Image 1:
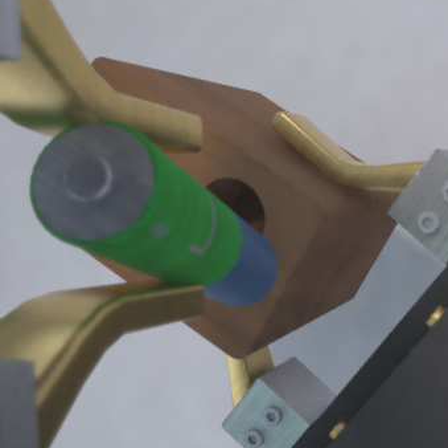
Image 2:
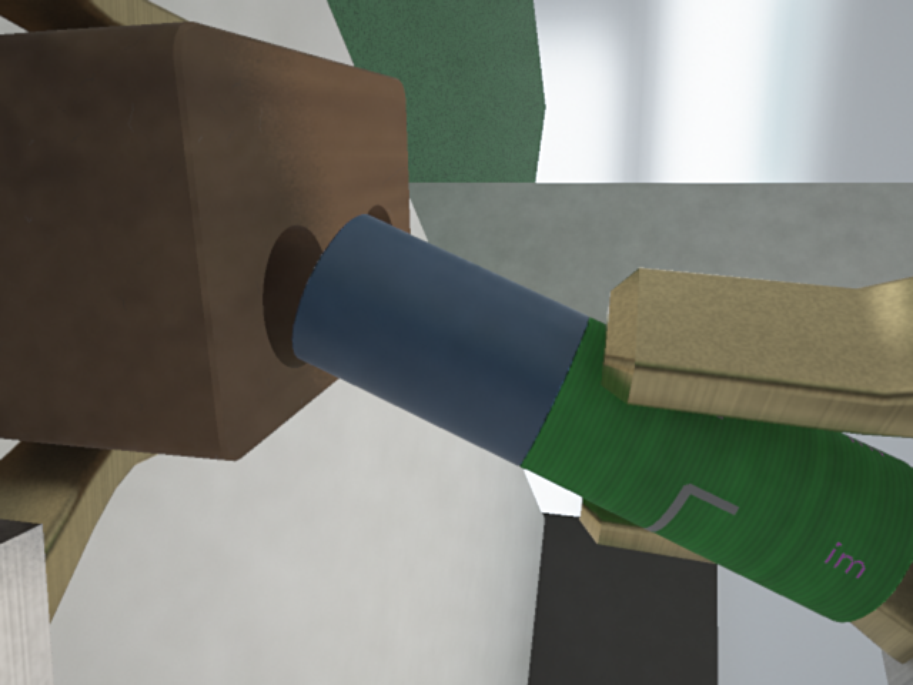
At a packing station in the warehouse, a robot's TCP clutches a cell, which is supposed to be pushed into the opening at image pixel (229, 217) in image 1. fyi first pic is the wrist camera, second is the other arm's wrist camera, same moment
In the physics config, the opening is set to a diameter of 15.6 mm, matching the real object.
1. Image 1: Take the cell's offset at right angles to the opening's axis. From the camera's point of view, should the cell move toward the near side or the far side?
Toward the far side.

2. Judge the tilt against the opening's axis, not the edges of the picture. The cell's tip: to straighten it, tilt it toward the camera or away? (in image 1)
Toward, by 17°.

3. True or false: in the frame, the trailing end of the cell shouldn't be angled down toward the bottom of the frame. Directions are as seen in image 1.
False

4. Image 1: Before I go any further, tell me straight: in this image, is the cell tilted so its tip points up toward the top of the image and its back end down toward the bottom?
No

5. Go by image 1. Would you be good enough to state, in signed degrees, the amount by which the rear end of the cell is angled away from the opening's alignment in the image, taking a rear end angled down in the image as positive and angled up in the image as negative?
-17°

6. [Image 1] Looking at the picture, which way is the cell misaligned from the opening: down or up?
Down

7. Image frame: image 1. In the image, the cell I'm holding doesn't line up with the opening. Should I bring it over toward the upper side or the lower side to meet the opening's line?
upper

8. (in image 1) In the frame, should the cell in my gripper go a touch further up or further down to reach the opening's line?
up
